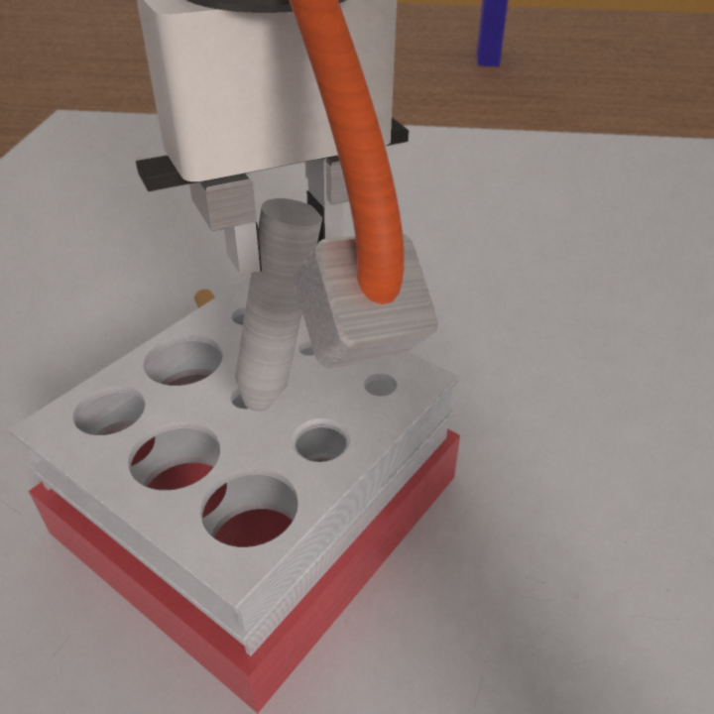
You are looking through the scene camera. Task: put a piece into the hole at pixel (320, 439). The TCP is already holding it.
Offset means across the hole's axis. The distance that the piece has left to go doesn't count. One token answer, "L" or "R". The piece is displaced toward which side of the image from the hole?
L

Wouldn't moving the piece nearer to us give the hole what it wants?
Yes

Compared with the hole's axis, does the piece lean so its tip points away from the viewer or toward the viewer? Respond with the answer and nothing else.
toward

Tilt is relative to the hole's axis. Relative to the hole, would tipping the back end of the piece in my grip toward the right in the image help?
No

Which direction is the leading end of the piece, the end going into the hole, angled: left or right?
left

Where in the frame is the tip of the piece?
[257, 402]

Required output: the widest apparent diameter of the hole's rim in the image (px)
52 px

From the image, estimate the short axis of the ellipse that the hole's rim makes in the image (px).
38 px

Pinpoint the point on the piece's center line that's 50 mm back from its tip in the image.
[271, 325]

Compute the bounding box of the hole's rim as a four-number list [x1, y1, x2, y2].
[294, 420, 346, 459]

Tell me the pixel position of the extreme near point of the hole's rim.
[323, 459]

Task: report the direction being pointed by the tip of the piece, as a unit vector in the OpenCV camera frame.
[-0.23, 0.79, 0.56]

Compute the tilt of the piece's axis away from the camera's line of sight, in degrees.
50.2 degrees

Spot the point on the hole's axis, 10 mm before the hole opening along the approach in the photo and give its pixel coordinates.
[320, 427]

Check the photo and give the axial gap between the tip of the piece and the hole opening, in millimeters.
26.5 mm

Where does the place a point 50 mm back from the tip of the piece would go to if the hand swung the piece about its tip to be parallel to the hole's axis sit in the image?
[247, 329]

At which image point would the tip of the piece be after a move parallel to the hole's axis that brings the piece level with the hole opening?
[261, 436]
